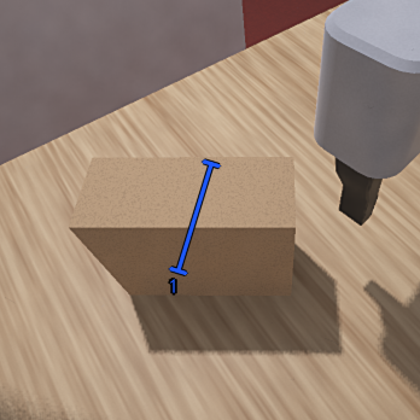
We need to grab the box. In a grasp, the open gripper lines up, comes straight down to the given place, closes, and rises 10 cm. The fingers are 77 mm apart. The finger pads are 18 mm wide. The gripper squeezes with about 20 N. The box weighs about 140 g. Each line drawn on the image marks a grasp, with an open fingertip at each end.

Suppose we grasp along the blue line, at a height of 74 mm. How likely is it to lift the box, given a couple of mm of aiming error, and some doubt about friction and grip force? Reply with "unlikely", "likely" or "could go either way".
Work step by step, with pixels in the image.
Open fingertips: [178, 271] and [211, 163]
Way in: clear.
The fingers overlap it by 23 mm from their tips.
Width at the pads: 50 mm
Once gripped, the pads press on it about 10° from head-on.
Weight: about 140 g
Center of mass: [202, 234], 1 mm horizontally from the middle of where it's gripped
The pads can hold that.
Answer: likely
